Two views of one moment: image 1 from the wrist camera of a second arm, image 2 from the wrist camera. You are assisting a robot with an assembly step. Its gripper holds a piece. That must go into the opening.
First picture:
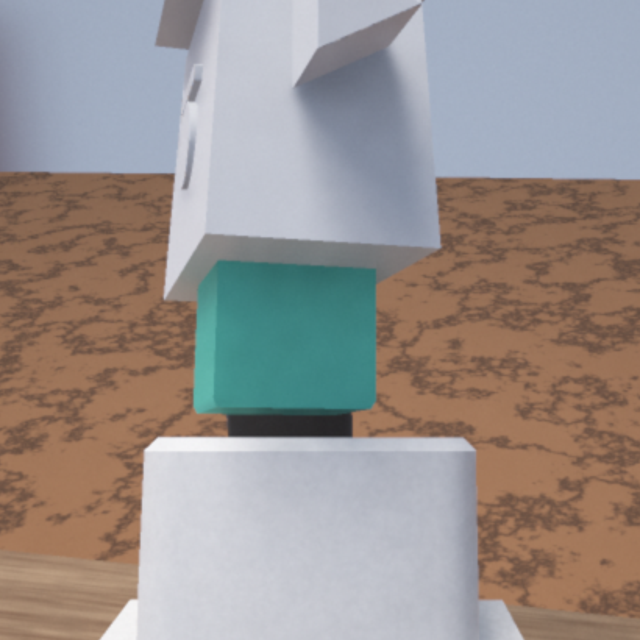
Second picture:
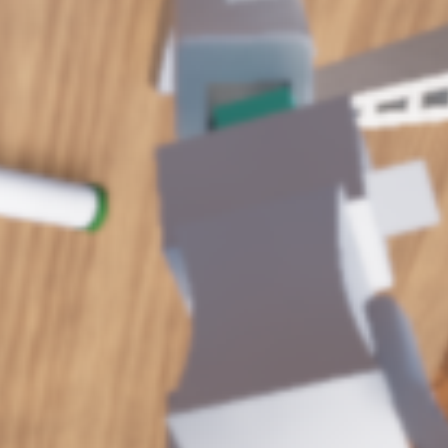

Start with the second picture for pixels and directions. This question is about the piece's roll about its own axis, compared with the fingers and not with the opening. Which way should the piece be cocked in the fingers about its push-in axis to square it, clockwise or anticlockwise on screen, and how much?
anticlockwise, 15°
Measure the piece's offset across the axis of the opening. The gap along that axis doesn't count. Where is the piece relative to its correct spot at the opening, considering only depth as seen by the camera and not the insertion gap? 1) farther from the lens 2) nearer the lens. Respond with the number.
1
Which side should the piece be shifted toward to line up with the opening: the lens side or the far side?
the lens side
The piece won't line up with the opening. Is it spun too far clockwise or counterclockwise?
It's spun 17° too far counterclockwise.
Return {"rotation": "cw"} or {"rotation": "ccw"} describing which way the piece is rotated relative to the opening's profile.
{"rotation": "ccw"}
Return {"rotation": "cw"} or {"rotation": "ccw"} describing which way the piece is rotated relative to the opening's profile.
{"rotation": "ccw"}
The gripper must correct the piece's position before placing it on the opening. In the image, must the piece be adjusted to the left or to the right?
To the left
